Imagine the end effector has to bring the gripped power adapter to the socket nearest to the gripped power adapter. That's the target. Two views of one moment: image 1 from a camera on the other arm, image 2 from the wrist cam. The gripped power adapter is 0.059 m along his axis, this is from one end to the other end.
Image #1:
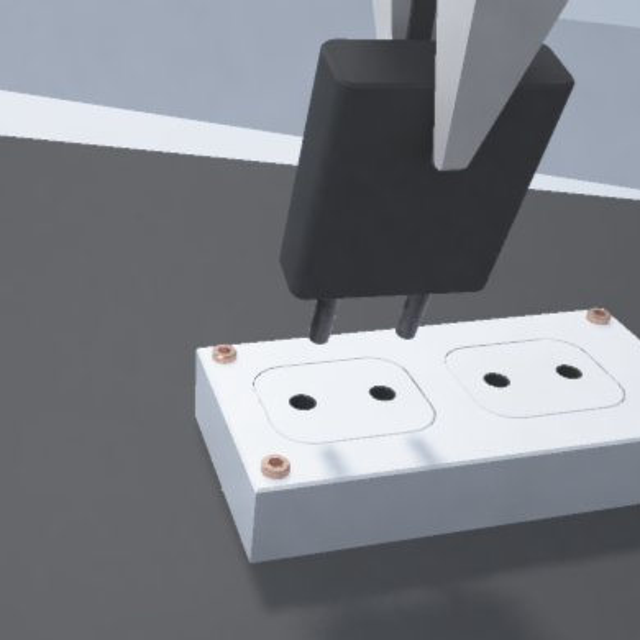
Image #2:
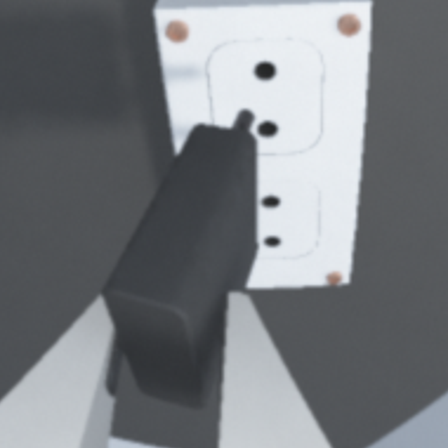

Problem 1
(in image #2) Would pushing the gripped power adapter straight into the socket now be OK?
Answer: Not yet. Swing the gripped power adapter's rear end 14° right, pivoting on its tip. Turn it 2° counterclockwise, as seen from its rear end. Shift the gripped power adapter 5 mm right. Then slide it straight in.
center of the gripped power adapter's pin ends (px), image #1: (361, 336)
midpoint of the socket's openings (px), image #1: (343, 397)
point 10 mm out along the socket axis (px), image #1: (348, 359)
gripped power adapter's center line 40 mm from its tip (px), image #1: (415, 168)
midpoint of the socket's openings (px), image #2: (266, 101)
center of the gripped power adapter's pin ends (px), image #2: (247, 146)
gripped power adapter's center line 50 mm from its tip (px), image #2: (175, 320)
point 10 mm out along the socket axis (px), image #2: (266, 123)
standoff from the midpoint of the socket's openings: 19 mm
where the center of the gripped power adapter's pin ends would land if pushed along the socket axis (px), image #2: (248, 101)
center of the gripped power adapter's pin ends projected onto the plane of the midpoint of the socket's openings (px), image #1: (350, 409)
